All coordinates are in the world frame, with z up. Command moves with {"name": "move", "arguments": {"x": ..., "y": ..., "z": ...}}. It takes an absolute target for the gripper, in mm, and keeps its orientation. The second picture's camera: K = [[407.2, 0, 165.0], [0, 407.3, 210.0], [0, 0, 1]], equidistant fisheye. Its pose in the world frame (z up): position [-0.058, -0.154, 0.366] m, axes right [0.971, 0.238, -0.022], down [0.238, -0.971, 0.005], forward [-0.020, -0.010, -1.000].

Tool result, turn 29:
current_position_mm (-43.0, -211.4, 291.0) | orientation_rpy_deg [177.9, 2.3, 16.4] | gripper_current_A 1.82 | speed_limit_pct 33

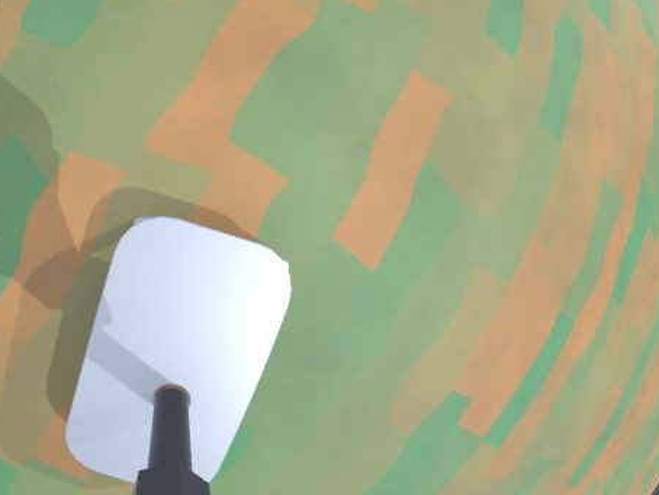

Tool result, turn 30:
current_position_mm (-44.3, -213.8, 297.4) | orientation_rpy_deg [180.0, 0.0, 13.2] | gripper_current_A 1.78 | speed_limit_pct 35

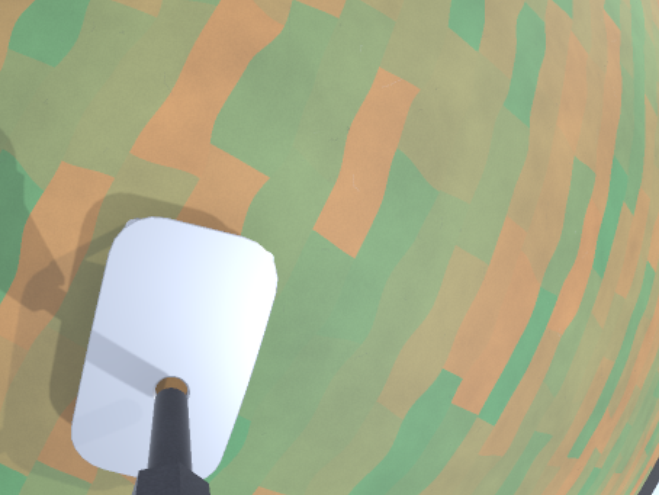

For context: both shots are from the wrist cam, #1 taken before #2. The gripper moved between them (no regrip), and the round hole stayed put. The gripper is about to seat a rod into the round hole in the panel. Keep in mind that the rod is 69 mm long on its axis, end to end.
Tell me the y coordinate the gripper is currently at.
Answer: -213.8 mm
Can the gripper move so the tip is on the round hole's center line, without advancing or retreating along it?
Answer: {"name": "move", "arguments": {"x": -44.3, "y": -213.9, "z": 297.4}}
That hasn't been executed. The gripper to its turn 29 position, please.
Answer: {"name": "move", "arguments": {"x": -43.0, "y": -211.4, "z": 291.0}}
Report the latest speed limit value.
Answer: 35%
